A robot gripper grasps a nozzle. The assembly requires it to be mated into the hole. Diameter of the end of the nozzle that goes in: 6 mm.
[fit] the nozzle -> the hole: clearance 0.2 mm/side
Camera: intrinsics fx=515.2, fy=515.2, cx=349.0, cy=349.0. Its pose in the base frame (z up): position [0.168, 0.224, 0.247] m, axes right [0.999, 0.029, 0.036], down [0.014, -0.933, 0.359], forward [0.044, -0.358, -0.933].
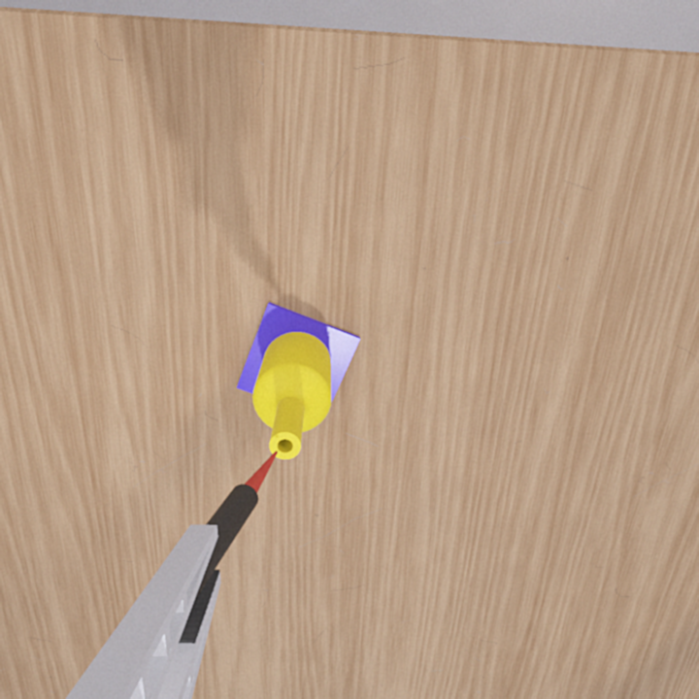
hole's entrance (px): [285, 446]
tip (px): [276, 452]
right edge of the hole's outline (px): [293, 447]
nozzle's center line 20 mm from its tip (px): [257, 478]
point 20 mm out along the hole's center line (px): [280, 475]
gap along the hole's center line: 7.1 mm
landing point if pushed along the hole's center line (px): [278, 442]
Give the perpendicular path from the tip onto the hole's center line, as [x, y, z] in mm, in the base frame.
[2.7, -1.6, 0.0]
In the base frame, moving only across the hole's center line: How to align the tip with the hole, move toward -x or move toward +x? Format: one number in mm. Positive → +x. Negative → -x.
+2.7
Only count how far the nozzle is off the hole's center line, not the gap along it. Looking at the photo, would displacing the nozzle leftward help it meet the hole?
No
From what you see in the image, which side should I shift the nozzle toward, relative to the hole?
The right
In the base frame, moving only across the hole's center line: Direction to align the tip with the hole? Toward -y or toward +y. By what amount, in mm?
-y, 1.6 mm
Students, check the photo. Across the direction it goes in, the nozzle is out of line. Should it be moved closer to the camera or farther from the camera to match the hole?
Farther
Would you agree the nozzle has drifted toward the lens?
Yes
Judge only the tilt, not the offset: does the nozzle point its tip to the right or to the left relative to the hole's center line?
right
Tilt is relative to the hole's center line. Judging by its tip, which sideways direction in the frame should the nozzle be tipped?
Left
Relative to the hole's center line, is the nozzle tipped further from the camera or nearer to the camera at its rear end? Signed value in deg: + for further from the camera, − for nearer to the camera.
-2
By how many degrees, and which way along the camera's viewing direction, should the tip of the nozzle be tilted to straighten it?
2° toward the camera
